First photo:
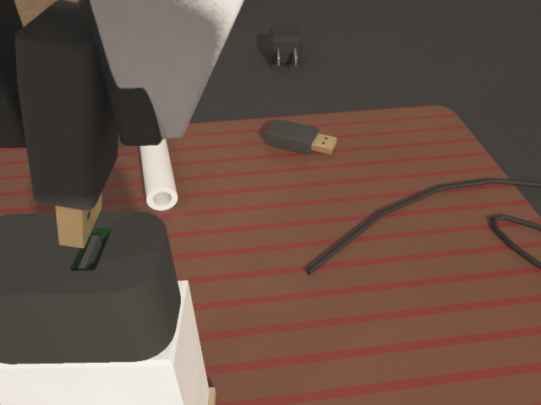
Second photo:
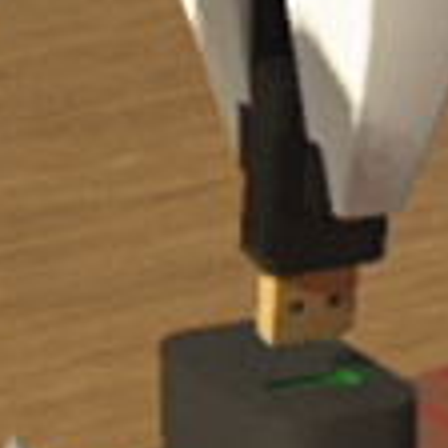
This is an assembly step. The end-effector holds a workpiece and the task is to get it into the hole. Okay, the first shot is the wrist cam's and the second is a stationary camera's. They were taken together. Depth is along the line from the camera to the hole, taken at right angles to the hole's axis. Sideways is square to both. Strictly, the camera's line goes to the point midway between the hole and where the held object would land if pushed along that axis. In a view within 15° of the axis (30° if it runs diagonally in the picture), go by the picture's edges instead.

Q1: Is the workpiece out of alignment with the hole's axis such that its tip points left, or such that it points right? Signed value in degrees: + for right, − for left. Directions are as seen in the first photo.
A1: -12

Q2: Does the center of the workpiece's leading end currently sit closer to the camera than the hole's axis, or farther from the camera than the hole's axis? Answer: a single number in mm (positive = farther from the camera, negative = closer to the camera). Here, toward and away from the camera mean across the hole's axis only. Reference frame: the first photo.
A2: -1

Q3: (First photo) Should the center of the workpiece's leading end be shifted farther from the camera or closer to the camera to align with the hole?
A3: Farther

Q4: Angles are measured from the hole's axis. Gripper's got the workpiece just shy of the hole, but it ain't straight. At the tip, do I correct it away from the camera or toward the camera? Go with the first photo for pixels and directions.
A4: Toward

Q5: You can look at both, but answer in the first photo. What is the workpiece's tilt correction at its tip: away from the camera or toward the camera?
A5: The tip needs 8° toward the camera.

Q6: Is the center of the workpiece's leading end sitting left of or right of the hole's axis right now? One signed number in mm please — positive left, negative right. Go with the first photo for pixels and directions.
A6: 0
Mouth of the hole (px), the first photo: (92, 248)
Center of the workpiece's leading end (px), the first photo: (81, 225)
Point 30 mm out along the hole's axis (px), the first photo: (43, 117)
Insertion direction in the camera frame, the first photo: [0.01, 0.78, 0.63]
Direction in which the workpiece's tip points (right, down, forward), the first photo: [-0.24, 0.74, 0.63]
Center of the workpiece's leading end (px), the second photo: (305, 332)
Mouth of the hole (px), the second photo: (310, 381)
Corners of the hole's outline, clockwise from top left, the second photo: (259, 383), (345, 369), (361, 380), (275, 393)
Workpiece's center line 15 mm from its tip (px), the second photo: (313, 233)
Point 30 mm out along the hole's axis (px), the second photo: (307, 162)
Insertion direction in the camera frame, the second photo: [-0.04, 0.94, 0.34]
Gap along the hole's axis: 7 mm
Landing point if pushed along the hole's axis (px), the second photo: (305, 382)
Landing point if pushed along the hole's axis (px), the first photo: (91, 250)
